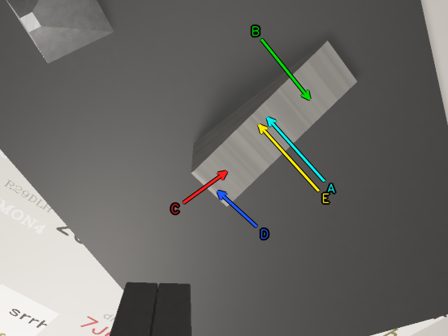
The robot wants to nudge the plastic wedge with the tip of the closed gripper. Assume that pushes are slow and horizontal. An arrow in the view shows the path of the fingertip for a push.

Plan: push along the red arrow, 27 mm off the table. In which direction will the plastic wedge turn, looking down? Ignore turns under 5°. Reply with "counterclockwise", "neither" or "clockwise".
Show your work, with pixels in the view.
The push goes from [183, 202] to [225, 172].
In the view, it goes mostly right.
The center of mass is at [254, 135]. Projected to the push's height, it's at [257, 149].
The push's line passes through the center of mass.
Pushing right, through the center of mass, slides it with almost no turn.
Answer: neither
